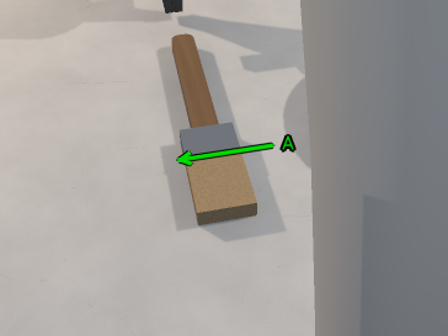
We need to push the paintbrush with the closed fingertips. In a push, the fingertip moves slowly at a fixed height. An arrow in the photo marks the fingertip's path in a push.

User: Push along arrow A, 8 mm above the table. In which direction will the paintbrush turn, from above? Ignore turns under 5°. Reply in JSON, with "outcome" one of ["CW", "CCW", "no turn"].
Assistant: {"outcome": "CW"}
